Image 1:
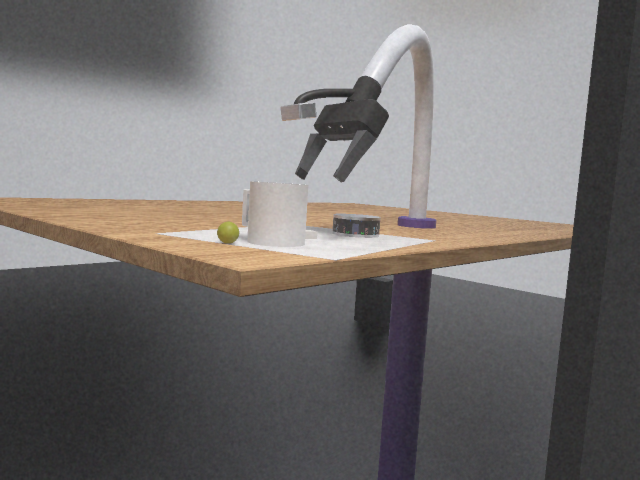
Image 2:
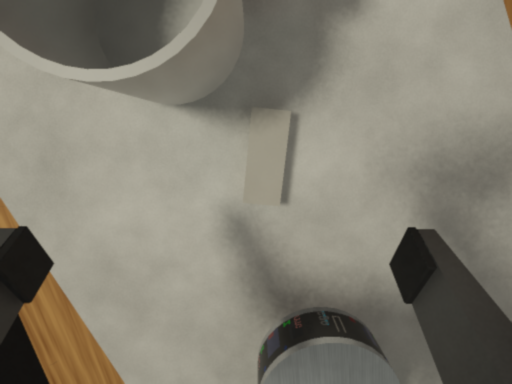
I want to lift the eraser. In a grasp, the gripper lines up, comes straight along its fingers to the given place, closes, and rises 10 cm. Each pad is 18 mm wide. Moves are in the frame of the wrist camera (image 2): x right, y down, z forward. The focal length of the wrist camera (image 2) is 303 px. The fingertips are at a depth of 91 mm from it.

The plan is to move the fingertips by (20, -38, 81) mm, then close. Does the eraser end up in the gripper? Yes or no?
Yes

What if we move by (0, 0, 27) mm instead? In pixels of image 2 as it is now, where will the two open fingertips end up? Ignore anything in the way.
(91, 232) and (365, 232)
